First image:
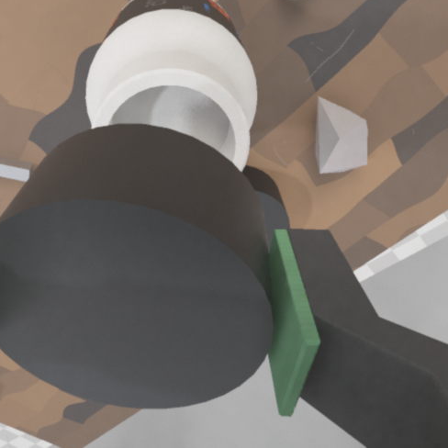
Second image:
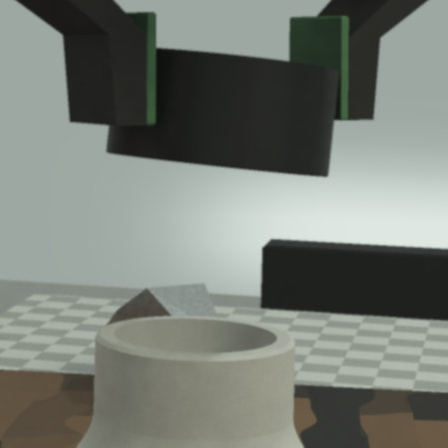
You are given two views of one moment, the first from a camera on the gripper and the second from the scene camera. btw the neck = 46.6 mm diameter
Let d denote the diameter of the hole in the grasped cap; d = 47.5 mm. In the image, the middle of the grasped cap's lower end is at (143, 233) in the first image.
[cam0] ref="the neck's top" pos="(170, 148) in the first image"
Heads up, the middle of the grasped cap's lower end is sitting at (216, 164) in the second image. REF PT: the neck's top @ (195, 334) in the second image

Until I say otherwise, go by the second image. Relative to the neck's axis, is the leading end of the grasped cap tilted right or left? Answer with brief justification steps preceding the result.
Leading end at (216, 164)
20 mm back along its center line: (225, 79)
If it were straight, that would be at (218, 79)
The difference has a component of 7.0 px right
At about 4.28 px/mm, that's 7.0 / 4.28 = 1.6 mm
Its back end leans asin(1.6 / 20) = 5° that way, so its leading end points left
Final answer: Left
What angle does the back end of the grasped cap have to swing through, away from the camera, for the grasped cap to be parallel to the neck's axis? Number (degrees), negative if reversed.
-5
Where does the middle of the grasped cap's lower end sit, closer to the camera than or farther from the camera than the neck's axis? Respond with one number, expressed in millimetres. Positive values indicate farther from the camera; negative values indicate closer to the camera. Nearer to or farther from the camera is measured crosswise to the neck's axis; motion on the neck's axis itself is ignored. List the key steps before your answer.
The second image: leading end at (216, 164), neck at (195, 334)
The first image: leading end at (143, 233), neck at (170, 148)
Let g be the gap along the axis, d the offset away from the second image's camera, and s the offset to the right in the second image
s ≈ 4.1 mm
In the second image it looks 39.4 mm out along the axis: 0.98 g + 0.2 d = 39.4
In the first image it looks 18.3 mm out along the axis: 0.46 g + 0.72 d - 0.52 s = 18.3
Solving: g = 39.6 mm, d = 3.1 mm
Final answer: +3.1
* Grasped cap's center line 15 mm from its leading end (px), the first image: (129, 283)
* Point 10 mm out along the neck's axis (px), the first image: (169, 165)
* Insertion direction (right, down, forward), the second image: [-0.02, 1.00, 0.04]
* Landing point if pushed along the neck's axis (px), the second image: (212, 332)
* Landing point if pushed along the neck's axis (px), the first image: (152, 148)
